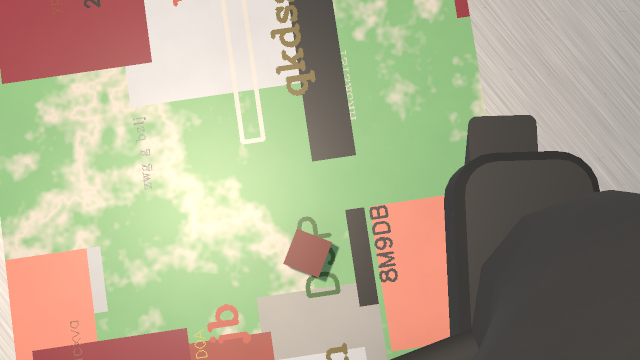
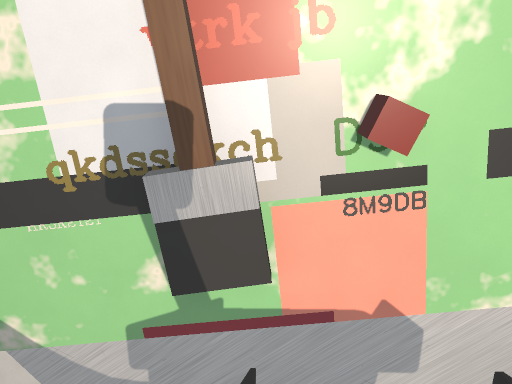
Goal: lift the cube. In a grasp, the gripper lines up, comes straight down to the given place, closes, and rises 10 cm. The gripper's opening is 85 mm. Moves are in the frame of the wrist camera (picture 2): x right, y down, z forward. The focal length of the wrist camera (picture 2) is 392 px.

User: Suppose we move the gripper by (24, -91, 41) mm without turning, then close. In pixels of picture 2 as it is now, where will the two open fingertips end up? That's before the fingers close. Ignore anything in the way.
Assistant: (308, 142) and (491, 143)

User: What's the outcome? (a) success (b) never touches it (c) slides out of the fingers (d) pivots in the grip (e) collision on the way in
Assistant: b
